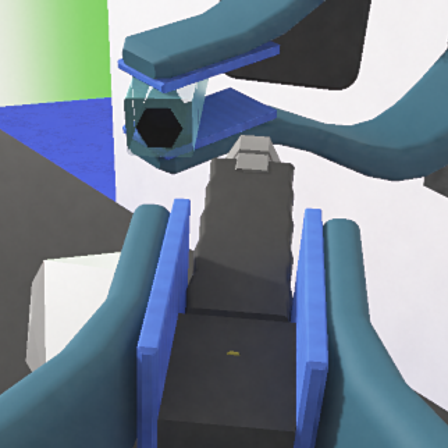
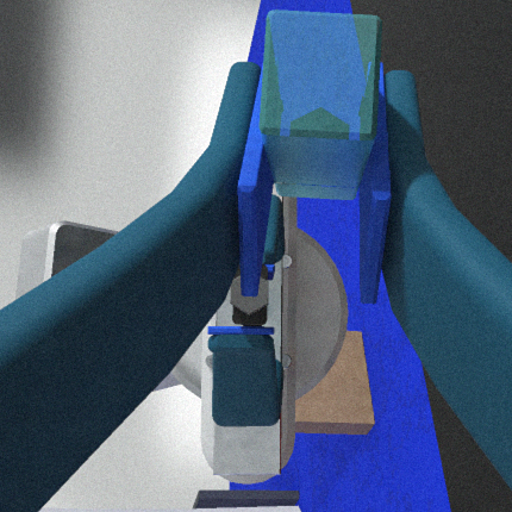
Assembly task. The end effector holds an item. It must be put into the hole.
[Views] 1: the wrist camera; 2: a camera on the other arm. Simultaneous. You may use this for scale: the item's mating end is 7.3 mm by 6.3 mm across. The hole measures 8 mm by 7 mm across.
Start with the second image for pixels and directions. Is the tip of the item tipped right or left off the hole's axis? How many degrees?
4° right
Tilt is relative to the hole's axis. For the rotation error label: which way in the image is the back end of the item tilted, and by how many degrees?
Left, 4°
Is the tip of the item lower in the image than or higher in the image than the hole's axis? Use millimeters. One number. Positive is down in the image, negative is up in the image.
16.2
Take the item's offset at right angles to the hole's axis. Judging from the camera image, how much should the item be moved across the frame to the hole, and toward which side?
11.2 mm toward the right
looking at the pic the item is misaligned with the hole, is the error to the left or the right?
to the left
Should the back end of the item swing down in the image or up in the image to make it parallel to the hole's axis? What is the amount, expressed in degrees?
0°
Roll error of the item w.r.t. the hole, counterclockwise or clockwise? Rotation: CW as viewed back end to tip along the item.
Clockwise
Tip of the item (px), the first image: (253, 158)
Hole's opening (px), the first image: (158, 128)
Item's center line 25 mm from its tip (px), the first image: (243, 253)
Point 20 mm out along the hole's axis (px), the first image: (141, 189)
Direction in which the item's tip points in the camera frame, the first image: [0.10, -0.63, 0.77]
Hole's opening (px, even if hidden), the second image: (318, 154)
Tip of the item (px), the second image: (249, 292)
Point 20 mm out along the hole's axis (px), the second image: (317, 184)
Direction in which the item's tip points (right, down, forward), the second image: [0.07, -0.11, -0.99]
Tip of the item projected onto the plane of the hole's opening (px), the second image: (229, 281)
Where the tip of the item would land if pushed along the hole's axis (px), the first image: (262, 68)
